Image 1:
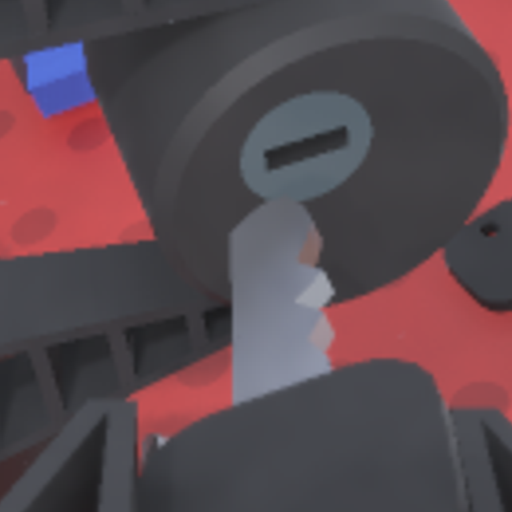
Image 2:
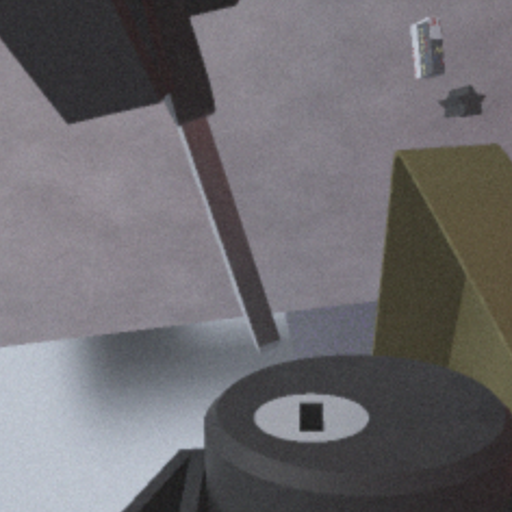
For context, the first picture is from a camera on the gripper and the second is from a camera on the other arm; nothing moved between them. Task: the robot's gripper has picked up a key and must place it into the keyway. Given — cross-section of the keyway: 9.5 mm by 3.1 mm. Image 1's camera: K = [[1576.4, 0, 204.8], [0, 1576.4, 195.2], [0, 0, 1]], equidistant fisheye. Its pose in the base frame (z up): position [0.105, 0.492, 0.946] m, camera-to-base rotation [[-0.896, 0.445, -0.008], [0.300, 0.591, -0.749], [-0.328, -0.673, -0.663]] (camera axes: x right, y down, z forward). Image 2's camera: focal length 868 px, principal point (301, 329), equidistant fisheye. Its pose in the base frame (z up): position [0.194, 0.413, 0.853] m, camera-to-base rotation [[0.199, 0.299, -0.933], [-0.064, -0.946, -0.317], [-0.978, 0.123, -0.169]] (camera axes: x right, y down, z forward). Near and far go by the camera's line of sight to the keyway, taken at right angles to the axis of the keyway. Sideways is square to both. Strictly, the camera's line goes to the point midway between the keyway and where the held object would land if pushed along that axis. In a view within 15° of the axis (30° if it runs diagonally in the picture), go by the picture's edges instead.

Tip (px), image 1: (278, 210)
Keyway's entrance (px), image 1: (306, 148)
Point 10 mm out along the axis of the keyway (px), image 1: (340, 208)
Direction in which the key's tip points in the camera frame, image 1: [0.01, -0.50, 0.87]
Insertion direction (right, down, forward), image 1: [-0.30, -0.64, 0.71]
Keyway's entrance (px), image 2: (311, 416)
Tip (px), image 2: (266, 344)
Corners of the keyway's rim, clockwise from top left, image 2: (299, 402), (322, 402), (324, 432), (299, 432)
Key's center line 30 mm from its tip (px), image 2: (187, 111)
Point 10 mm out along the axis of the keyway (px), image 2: (311, 345)
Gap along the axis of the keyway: 12.8 mm
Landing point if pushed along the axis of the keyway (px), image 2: (268, 441)
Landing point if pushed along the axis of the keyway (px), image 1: (236, 131)
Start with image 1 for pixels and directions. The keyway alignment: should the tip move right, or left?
Right
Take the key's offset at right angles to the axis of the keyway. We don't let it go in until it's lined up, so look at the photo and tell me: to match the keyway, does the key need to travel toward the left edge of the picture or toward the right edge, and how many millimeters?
Toward the right edge, 5.6 mm
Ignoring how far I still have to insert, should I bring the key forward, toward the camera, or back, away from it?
I should bring it back.
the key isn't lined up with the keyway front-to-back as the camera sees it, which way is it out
forward, toward the camera
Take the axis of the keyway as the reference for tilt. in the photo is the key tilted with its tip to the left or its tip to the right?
right
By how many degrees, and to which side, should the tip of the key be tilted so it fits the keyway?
11° to the left
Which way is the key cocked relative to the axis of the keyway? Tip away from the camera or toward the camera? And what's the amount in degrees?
Away, 19 degrees
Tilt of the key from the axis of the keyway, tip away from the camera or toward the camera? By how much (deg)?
Away, 19 degrees
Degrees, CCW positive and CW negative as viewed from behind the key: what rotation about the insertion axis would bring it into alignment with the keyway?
-15°
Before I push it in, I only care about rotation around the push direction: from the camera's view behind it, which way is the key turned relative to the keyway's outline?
Counterclockwise
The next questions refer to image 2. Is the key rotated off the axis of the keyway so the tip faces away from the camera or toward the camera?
Away
